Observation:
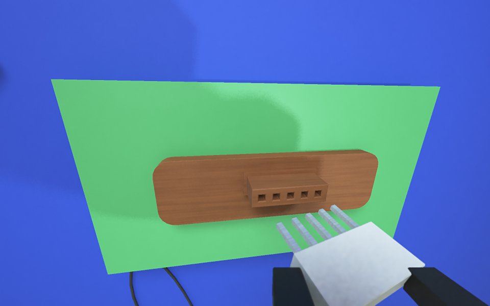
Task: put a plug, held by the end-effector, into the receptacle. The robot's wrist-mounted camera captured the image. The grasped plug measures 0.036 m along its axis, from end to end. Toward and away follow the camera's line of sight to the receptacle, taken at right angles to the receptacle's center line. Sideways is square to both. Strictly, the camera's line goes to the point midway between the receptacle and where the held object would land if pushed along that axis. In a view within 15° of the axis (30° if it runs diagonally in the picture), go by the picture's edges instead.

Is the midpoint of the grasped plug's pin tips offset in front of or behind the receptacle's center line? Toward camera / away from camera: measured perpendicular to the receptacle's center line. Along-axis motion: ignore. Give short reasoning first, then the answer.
Leading end at (307, 215), receptacle at (290, 196)
Gap along the axis ≈ 14.3 mm
Pushed straight in, it lands at (294, 199)
Its miss has a component of 4.7 px away from the viewer
Scale that way ≈ 1.52 px/mm
Offset = 4.7 / 1.52 = 3.1 mm
So: Behind
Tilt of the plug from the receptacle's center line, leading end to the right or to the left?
Left
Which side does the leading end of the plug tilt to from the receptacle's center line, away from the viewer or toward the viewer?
Toward
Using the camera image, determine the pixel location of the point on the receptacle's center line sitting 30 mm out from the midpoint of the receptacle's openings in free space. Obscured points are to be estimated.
(321, 236)
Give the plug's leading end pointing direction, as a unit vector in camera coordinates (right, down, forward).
[-0.39, -0.45, 0.80]
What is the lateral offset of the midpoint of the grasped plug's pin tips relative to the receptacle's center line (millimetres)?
3.2 mm
